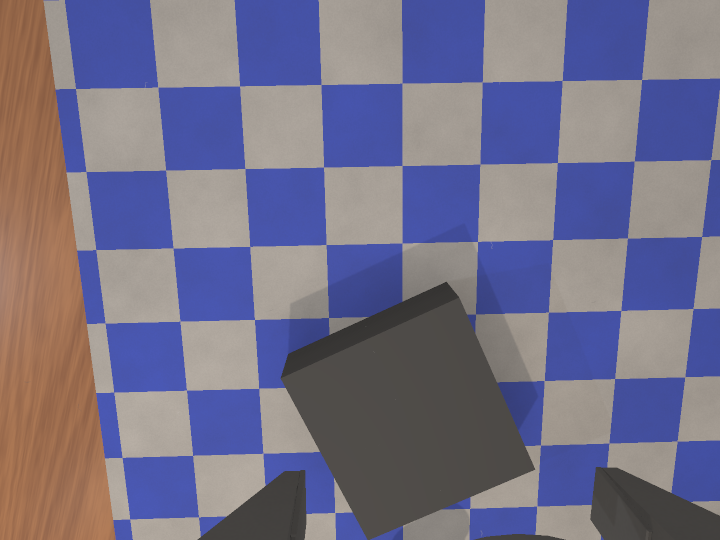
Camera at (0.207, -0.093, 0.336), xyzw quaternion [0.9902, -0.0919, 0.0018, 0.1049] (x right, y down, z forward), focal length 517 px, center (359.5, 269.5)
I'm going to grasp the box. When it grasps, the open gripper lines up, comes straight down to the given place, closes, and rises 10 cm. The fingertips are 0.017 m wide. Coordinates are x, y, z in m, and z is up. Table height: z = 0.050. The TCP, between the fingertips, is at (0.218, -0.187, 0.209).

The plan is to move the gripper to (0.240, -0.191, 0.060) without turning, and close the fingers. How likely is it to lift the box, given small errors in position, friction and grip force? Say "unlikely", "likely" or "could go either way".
unlikely

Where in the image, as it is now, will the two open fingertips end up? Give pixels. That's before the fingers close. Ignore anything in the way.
(367, 325) and (509, 325)

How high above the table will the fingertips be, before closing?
0.010 m

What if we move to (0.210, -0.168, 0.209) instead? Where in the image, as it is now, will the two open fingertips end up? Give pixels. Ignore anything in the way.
(264, 438) and (559, 435)

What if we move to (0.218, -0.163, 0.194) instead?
(293, 391) and (561, 389)
